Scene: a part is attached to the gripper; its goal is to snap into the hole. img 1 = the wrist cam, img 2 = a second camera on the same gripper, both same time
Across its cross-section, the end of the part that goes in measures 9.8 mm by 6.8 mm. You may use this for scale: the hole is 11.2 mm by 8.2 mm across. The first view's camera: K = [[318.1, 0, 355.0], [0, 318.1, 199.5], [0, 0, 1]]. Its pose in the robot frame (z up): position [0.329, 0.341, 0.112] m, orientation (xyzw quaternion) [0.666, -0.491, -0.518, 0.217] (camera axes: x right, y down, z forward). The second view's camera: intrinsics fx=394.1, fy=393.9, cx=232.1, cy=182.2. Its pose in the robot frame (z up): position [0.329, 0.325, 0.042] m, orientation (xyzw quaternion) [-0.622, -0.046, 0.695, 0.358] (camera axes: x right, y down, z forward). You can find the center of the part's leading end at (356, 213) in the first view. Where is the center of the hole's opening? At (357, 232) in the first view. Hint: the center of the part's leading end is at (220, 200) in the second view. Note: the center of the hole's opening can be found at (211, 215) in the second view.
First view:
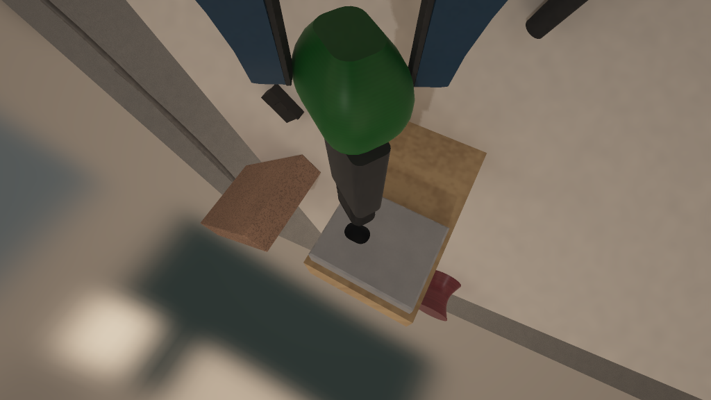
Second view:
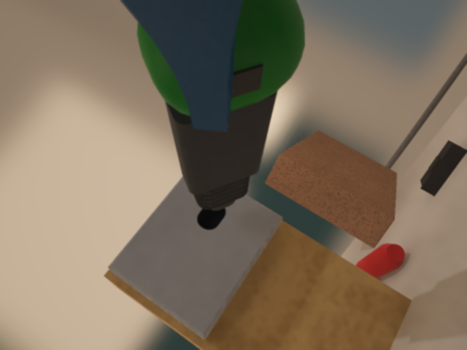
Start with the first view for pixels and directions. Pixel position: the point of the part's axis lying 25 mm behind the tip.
(355, 182)

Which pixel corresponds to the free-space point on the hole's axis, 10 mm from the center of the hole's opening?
(356, 224)

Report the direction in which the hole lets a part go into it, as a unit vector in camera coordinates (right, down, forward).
[0.02, 0.43, 0.90]

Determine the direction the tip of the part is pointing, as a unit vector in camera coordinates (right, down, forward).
[0.02, 0.43, 0.90]

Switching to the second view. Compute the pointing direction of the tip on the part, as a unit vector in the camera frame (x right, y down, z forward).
[-0.03, 0.44, 0.90]

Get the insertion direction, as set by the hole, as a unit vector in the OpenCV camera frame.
[-0.03, 0.44, 0.90]

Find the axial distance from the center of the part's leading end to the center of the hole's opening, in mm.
14 mm

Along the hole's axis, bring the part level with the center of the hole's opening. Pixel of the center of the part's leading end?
(220, 216)

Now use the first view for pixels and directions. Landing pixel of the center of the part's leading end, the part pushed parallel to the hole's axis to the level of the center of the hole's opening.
(357, 226)

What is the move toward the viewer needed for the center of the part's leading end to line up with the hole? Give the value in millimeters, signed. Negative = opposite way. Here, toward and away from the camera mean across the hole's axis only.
+3

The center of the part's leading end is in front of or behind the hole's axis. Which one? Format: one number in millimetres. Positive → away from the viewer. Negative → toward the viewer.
+3

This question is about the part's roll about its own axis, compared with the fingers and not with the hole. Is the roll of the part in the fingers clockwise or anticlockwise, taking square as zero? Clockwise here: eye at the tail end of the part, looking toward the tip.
anticlockwise

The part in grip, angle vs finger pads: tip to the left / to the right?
right

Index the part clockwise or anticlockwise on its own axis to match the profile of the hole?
anticlockwise

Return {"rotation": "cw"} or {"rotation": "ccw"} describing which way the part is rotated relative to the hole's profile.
{"rotation": "cw"}

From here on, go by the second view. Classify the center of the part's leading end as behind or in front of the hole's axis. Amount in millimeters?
0 mm

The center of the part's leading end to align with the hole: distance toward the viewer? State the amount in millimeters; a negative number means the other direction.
0
